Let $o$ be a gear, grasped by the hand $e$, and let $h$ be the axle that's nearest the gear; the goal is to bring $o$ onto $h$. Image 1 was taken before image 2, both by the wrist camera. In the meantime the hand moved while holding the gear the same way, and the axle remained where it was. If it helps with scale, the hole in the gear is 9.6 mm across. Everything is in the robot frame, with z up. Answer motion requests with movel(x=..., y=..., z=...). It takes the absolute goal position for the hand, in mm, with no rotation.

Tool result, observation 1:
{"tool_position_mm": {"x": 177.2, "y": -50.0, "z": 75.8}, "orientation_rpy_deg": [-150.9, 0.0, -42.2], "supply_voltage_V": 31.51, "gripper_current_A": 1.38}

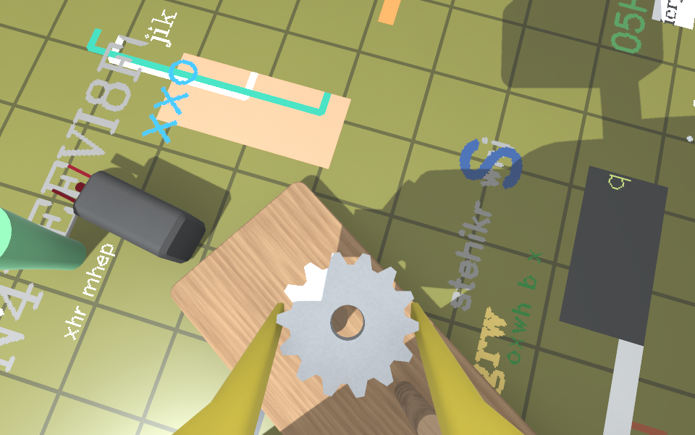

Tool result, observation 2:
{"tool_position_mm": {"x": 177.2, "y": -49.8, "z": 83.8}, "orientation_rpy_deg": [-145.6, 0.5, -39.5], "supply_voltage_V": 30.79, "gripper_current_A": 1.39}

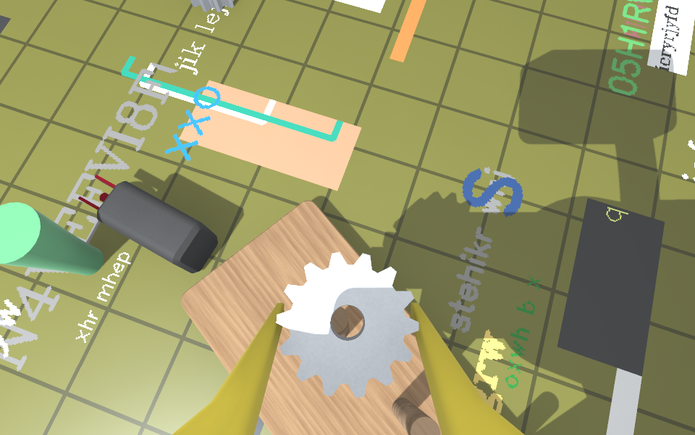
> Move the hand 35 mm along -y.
movel(x=177.2, y=-84.8, z=83.8)

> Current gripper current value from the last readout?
1.39 A

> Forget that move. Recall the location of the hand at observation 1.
{"x": 177.2, "y": -50.0, "z": 75.8}

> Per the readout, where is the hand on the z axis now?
83.8 mm
